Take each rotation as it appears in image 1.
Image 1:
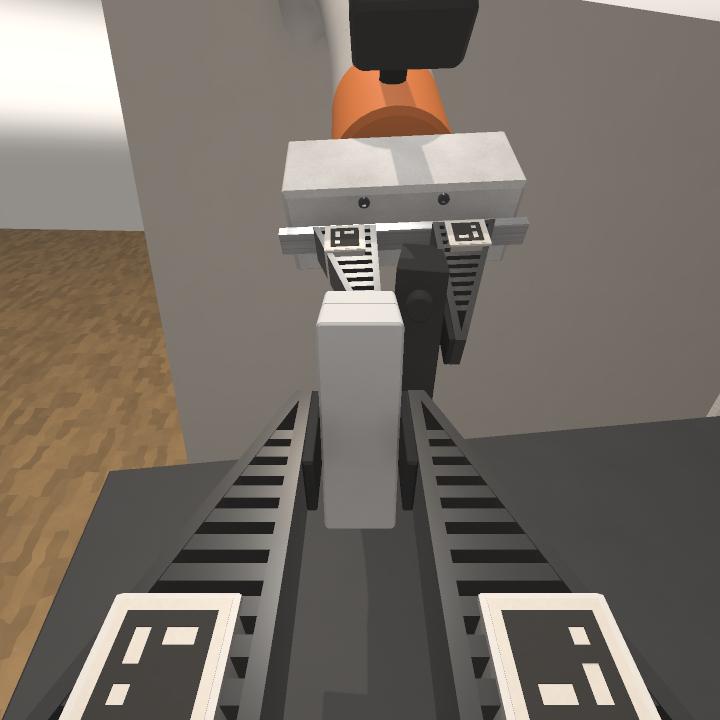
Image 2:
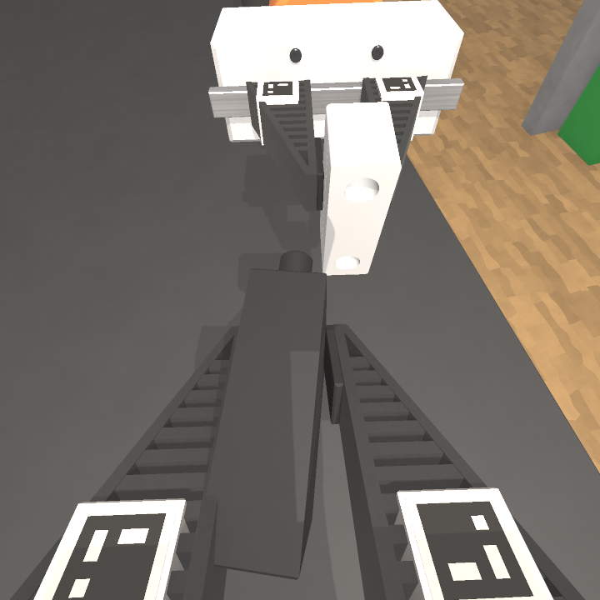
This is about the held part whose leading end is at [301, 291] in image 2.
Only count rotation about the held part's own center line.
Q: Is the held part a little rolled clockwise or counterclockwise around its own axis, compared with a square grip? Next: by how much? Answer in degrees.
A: Clockwise, 5 degrees
